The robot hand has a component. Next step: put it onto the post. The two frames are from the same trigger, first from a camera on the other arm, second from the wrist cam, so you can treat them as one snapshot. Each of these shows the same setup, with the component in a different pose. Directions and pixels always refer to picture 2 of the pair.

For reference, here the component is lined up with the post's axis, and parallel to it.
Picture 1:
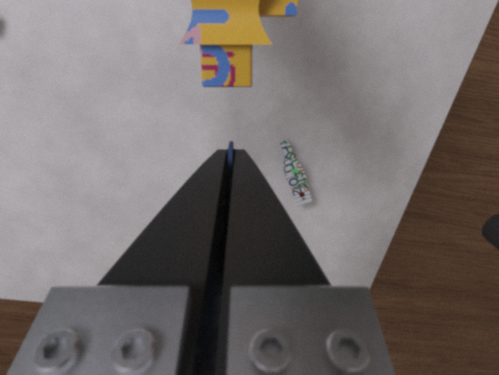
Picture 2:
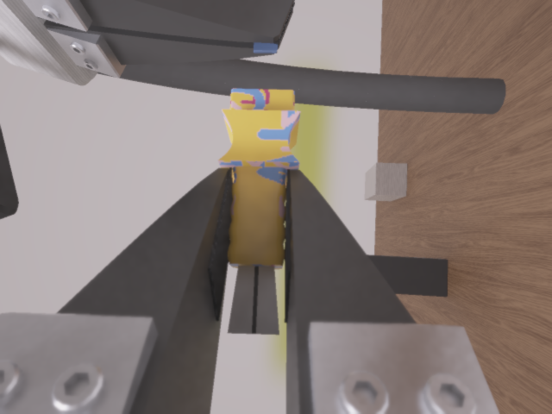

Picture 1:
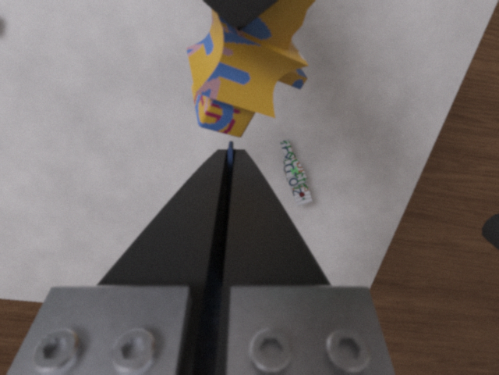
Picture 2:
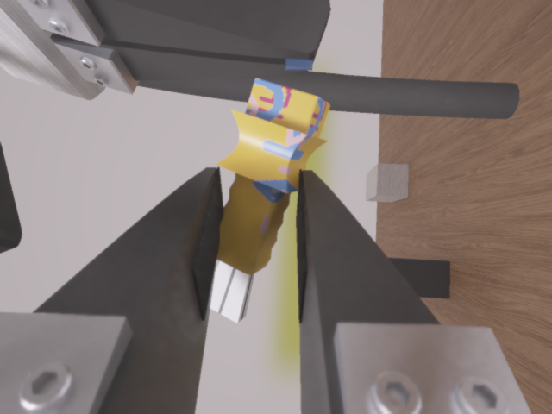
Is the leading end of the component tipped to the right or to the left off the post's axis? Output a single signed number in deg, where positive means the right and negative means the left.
+17.8
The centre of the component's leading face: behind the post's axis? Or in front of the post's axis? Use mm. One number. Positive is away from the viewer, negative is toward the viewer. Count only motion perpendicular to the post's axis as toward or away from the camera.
-3.5
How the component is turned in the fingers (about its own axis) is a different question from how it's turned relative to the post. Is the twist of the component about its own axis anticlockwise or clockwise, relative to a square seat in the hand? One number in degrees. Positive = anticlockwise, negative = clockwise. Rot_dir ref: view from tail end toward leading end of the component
+22.4
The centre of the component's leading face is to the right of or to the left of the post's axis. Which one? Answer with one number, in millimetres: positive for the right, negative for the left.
-1.2
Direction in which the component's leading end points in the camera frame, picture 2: [0.31, -0.92, -0.22]

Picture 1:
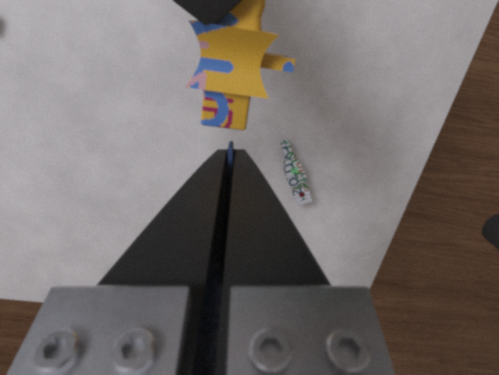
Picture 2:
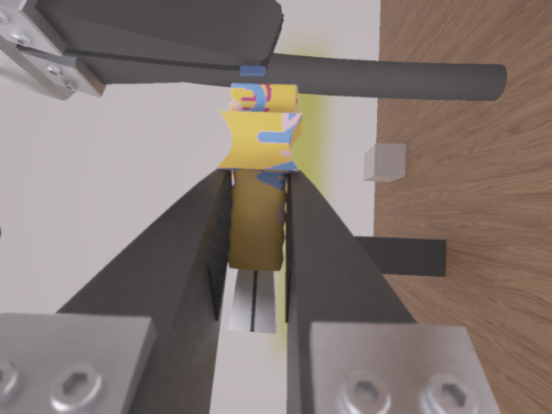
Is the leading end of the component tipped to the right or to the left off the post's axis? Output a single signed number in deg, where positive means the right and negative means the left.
+1.8
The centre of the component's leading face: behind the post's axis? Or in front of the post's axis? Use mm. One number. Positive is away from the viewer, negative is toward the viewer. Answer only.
-2.0
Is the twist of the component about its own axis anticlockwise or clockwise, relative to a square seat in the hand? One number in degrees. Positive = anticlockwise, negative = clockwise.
+3.1
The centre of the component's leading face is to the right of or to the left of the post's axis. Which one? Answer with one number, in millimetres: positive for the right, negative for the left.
+3.6
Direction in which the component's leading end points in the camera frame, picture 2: [0.05, -1.00, 0.06]

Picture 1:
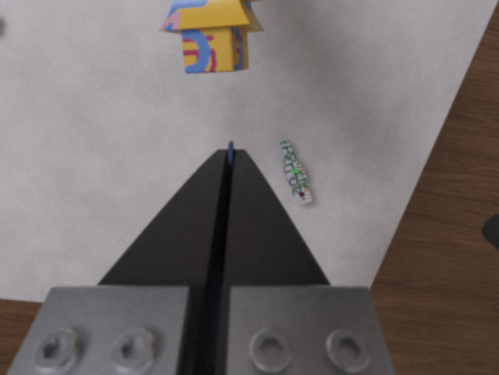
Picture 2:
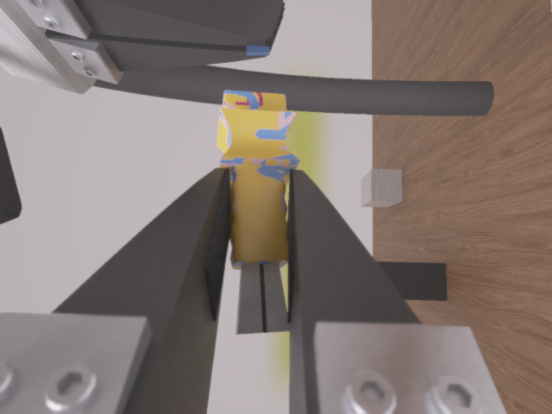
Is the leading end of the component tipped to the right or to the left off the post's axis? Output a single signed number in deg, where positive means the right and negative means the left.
-3.0
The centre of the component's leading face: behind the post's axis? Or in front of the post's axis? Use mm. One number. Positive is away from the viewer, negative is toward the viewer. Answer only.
-2.0
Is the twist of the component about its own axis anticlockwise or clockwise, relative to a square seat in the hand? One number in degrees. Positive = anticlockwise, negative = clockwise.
-11.0
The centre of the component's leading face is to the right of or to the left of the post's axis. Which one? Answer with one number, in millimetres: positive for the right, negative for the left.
-1.3
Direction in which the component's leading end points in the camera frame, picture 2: [-0.06, -0.94, 0.32]

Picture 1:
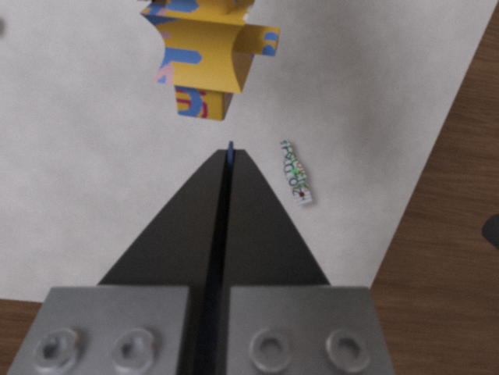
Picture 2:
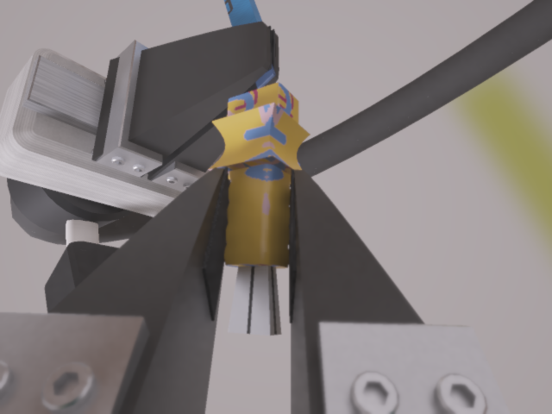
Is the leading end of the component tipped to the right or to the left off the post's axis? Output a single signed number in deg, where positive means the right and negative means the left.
+18.2
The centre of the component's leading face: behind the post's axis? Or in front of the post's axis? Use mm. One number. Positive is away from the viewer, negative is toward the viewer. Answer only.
-4.4
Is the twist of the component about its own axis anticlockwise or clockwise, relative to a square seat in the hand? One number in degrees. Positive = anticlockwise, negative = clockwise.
+31.6
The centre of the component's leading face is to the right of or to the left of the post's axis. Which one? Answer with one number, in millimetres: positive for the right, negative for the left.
-2.4
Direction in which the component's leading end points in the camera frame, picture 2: [0.03, -0.97, 0.25]
